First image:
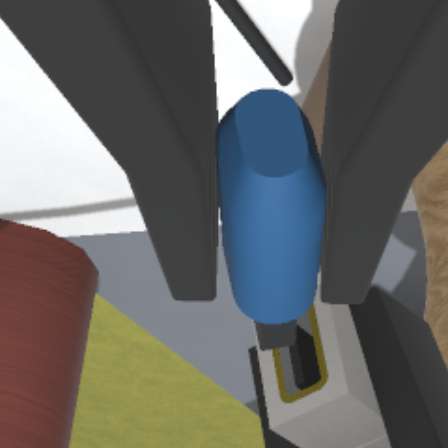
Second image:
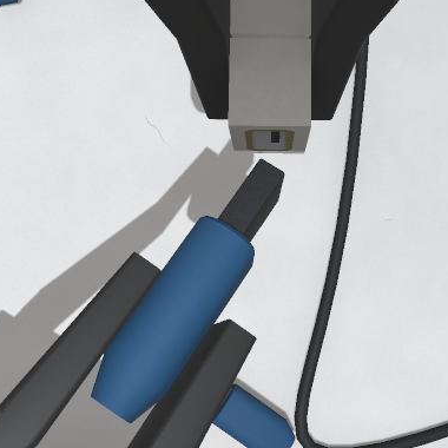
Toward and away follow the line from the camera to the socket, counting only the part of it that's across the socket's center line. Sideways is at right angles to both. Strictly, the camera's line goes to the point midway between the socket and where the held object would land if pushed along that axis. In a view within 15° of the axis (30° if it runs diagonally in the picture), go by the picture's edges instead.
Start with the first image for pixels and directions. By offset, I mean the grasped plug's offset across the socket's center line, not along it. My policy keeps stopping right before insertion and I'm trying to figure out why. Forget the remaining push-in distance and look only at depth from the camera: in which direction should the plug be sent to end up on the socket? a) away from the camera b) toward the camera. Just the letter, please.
b
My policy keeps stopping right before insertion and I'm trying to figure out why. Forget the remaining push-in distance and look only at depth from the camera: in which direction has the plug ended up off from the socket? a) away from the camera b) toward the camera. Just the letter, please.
a
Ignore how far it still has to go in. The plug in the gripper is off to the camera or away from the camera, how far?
Away from the camera, 3.4 mm.
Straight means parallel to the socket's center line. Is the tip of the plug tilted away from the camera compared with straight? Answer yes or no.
yes
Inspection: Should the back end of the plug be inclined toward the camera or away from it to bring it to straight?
The back end should be inclined 30.3° away from the camera.
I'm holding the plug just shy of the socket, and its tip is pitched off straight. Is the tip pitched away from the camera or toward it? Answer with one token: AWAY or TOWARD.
AWAY
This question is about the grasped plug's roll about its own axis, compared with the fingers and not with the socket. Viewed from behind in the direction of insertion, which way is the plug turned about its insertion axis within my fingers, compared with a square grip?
Anticlockwise
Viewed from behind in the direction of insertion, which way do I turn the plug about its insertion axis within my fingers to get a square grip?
Clockwise
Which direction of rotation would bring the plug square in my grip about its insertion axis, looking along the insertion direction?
Clockwise
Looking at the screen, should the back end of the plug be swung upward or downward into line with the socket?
downward
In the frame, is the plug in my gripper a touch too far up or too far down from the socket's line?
up
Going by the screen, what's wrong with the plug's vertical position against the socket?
It's high
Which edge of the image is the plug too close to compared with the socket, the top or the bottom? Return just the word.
top
